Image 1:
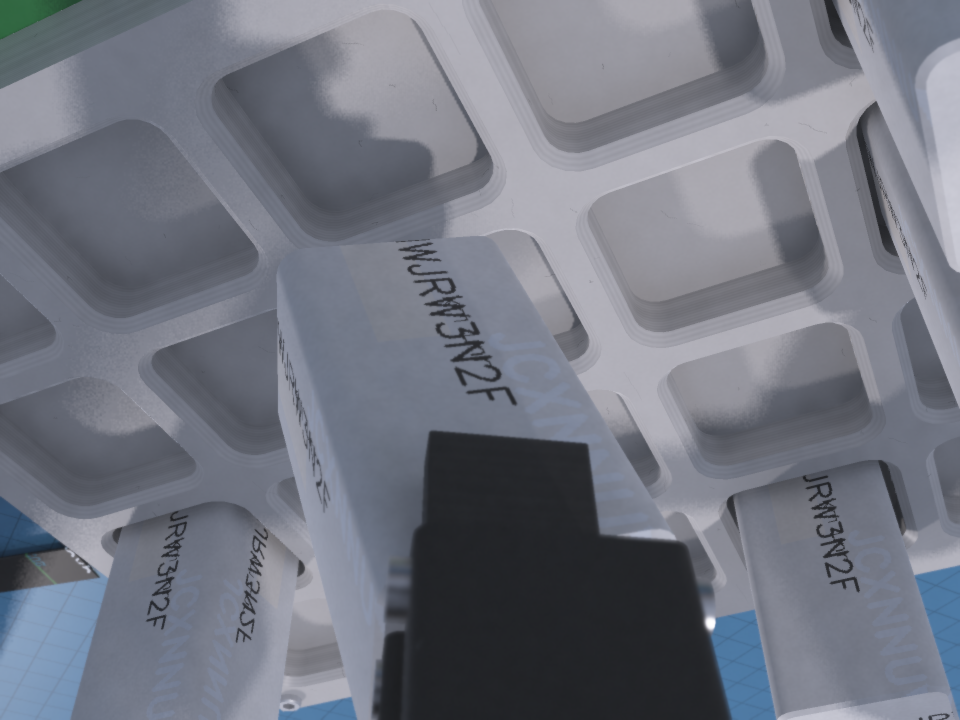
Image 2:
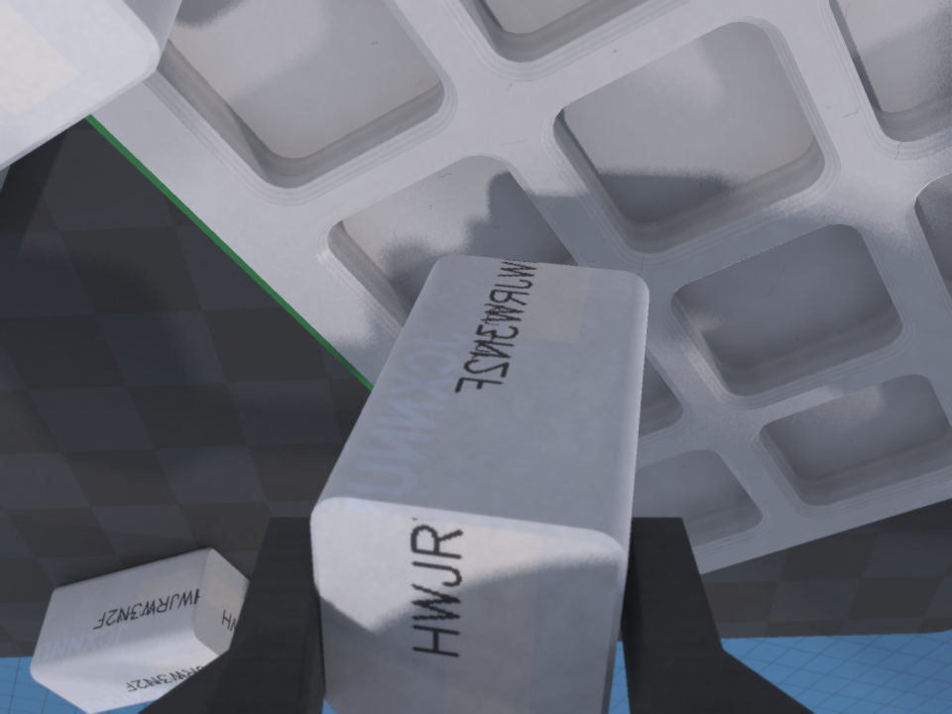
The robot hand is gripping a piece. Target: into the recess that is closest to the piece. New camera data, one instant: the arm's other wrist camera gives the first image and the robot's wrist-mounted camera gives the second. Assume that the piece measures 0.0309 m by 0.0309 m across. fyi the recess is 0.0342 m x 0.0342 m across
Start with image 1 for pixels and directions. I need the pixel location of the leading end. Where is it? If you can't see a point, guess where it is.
(385, 332)
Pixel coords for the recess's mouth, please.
(355, 144)
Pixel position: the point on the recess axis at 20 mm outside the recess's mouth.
(343, 230)
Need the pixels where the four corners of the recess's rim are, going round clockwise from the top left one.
(193, 95), (403, 5), (504, 189), (315, 257)
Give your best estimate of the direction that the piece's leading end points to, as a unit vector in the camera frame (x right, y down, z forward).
[-0.30, -0.59, 0.74]
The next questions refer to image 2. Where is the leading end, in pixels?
(534, 355)
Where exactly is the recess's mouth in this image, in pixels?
(455, 267)
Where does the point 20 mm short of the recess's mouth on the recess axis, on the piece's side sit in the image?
(454, 353)
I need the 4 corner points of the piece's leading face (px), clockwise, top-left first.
(437, 255), (646, 275), (625, 449), (436, 426)
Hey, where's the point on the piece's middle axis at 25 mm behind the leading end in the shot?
(509, 453)
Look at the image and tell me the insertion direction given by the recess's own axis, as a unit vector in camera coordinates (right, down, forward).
[0.00, -0.73, 0.68]
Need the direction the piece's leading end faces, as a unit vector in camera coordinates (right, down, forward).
[0.17, -0.49, 0.85]
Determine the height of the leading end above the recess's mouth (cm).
2.7
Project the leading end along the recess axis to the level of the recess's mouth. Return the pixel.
(528, 235)
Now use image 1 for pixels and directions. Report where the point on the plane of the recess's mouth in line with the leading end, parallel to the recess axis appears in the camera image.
(396, 211)
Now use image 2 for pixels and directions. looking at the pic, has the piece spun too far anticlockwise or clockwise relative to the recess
clockwise
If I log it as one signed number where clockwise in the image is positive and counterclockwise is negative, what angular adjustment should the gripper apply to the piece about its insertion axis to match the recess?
-32°
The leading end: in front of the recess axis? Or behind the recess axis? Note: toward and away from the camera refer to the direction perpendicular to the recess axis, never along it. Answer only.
in front
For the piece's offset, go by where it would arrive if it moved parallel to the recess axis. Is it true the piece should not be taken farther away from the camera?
No
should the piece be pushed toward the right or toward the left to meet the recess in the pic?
toward the left
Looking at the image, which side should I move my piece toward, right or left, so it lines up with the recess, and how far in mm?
Left, 12 mm
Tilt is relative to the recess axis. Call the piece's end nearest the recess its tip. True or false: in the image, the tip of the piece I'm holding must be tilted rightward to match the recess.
False
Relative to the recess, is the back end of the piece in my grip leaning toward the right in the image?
No
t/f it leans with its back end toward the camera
true
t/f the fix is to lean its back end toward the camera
false
